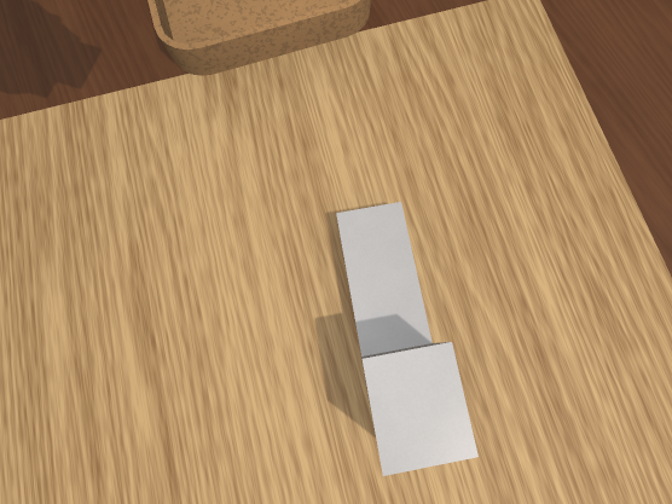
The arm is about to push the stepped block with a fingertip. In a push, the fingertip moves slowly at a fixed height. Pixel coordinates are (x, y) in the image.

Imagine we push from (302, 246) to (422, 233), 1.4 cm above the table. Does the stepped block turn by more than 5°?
Yes
